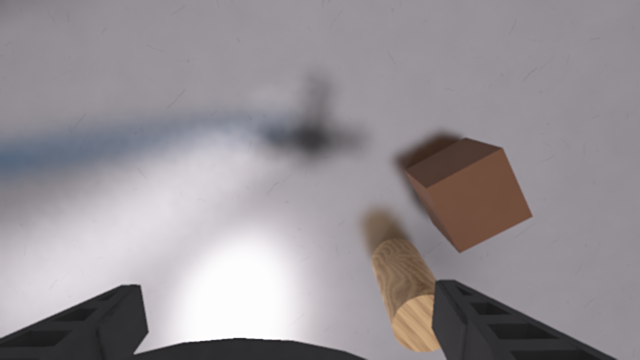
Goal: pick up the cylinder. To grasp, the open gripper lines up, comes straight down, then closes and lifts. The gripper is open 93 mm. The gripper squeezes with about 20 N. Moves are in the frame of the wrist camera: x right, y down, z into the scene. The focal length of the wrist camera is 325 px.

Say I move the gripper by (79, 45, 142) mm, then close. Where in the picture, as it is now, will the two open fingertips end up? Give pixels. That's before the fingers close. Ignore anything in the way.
(349, 294) and (471, 292)

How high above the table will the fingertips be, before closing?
48 mm

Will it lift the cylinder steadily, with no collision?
Yes.
